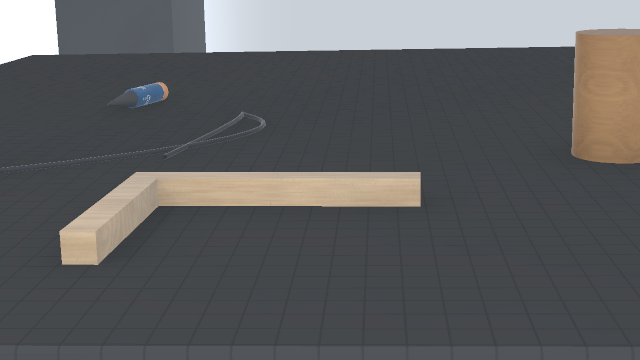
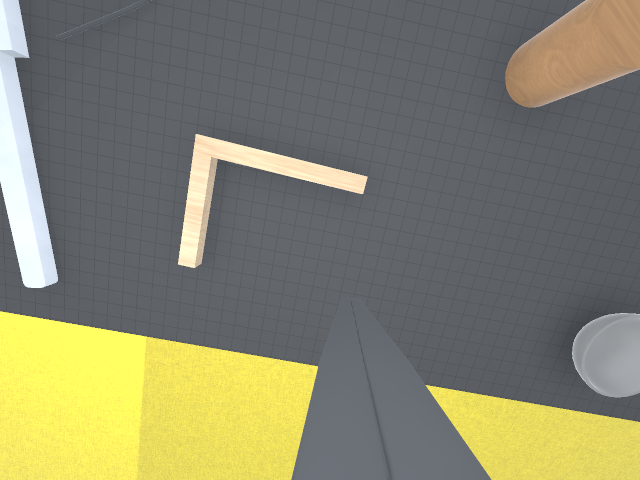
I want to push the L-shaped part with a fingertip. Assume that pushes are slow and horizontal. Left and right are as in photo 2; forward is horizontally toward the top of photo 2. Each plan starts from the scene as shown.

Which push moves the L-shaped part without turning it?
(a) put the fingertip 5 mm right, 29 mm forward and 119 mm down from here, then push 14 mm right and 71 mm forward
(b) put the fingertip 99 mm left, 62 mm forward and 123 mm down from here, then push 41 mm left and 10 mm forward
(b)

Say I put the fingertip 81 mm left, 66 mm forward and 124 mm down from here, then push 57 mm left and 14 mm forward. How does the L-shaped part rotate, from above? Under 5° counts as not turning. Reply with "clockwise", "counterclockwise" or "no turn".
no turn

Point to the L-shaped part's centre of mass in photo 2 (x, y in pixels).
(247, 184)
